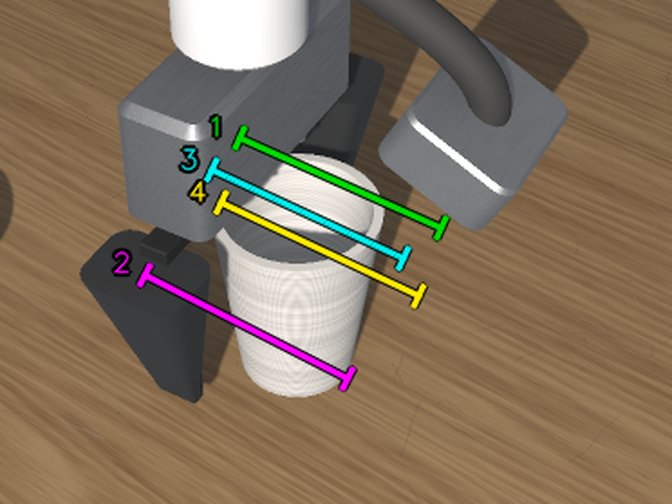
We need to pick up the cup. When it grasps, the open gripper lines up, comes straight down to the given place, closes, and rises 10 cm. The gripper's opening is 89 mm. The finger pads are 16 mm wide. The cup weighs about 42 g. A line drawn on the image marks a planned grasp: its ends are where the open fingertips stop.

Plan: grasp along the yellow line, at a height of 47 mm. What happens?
It's held firmly, and lifts cleanly.
